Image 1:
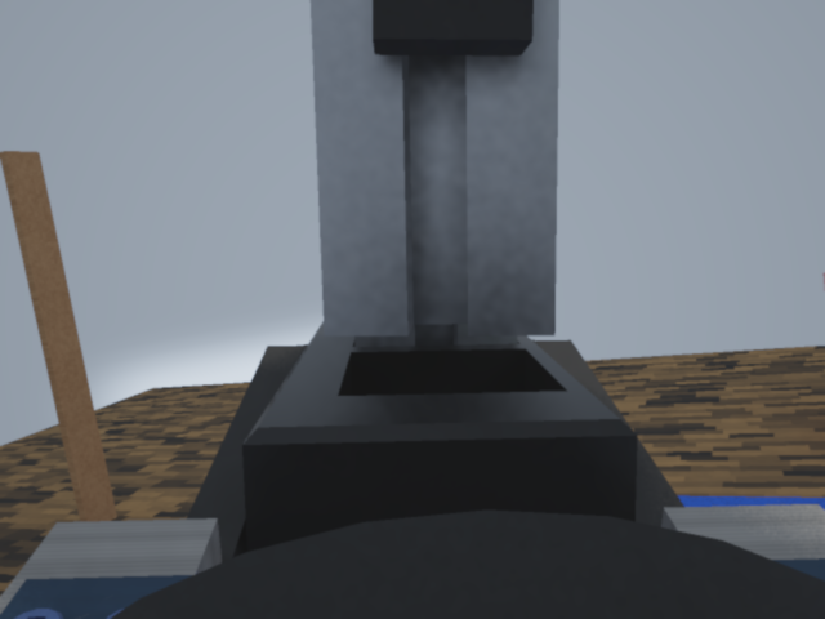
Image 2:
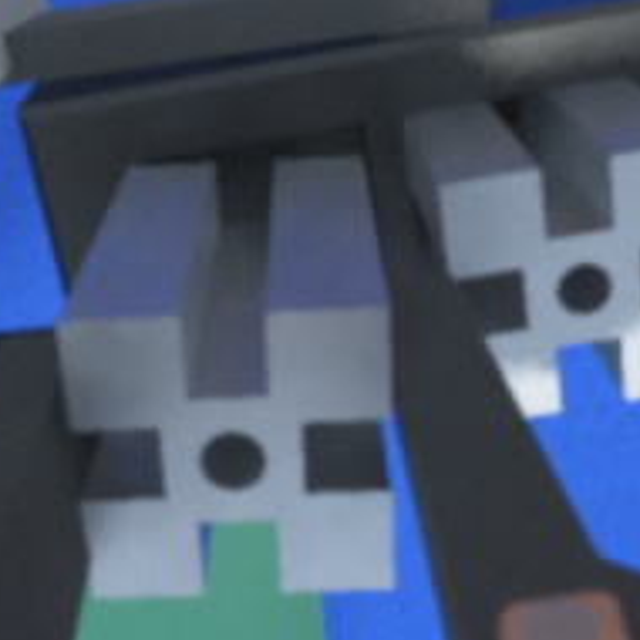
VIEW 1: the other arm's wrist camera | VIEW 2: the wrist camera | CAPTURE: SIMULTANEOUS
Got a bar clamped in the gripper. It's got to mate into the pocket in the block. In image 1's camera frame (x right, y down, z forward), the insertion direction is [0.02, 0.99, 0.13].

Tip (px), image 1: (443, 315)
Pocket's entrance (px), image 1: (444, 369)
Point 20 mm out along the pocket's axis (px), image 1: (443, 239)
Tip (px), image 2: (252, 272)
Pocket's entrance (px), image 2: (271, 249)
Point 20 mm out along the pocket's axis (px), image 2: (273, 301)
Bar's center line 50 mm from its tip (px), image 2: (234, 448)
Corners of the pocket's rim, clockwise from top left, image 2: (139, 161), (364, 122), (395, 331), (184, 366)
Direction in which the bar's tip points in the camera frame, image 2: [0.02, -0.41, 0.91]
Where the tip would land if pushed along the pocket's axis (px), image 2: (252, 250)
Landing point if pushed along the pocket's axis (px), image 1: (443, 372)
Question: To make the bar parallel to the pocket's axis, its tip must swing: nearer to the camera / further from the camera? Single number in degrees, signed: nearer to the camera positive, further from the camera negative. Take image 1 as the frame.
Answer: 2
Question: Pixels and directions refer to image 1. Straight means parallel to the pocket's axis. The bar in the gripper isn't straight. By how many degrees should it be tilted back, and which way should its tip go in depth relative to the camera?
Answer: 2°, tip toward the camera
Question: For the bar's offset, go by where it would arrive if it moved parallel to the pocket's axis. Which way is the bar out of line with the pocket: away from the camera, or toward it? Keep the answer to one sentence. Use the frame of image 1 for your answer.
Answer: It is out of line toward the camera.
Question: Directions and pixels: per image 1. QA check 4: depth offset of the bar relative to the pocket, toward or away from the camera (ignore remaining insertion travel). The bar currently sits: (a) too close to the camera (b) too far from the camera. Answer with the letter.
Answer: a
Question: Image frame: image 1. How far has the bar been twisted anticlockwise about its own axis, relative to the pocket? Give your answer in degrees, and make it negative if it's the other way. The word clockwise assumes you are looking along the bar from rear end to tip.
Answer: -7
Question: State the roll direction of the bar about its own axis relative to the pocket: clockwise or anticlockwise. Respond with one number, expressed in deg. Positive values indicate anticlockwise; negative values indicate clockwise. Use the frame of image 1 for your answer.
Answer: -7
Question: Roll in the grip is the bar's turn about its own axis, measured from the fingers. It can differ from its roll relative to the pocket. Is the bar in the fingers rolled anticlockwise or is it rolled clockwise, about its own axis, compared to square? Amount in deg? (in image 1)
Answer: Clockwise, 7 degrees
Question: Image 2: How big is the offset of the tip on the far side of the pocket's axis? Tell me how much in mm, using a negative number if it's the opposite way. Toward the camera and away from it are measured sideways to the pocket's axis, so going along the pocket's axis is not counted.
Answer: 0.1
